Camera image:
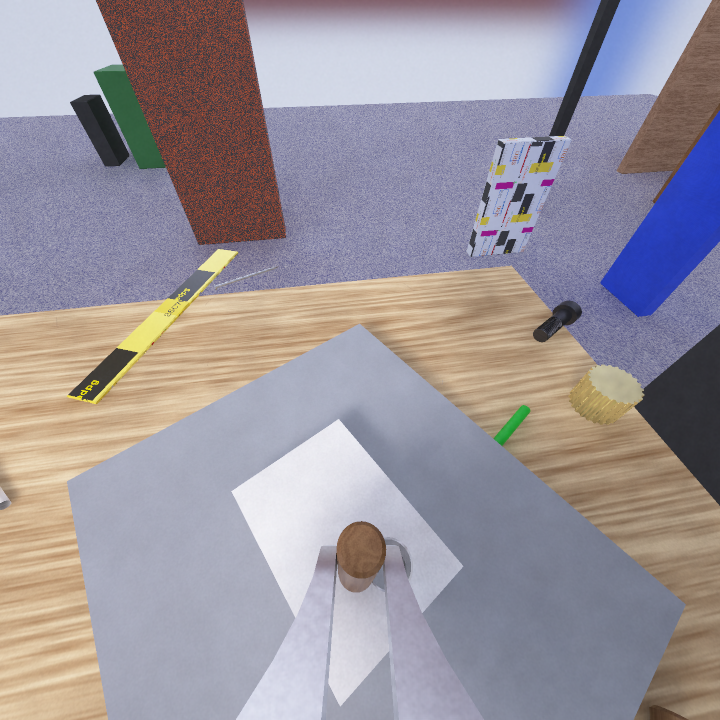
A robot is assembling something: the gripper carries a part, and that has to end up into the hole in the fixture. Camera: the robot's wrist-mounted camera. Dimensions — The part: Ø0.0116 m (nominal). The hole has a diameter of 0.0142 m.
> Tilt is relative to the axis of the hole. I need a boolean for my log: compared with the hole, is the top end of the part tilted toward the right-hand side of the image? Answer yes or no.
yes
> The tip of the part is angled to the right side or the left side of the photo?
It is angled to the left side.
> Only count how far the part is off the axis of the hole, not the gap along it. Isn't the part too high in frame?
No
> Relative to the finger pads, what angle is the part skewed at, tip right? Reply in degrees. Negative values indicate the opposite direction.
-2
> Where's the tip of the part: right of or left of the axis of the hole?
Left
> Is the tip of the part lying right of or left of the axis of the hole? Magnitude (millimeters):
11 mm left
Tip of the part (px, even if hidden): (356, 570)
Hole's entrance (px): (389, 563)
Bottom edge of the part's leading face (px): (356, 588)
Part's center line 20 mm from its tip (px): (358, 559)
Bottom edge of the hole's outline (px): (390, 590)
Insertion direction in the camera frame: [0.00, 0.65, 0.76]
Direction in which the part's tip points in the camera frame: [-0.04, 0.65, 0.75]
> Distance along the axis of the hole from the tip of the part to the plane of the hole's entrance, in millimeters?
Can't tell exactly from nearly end-on: probably 0 to 10 mm. A side view would help.
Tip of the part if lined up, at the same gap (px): (389, 563)
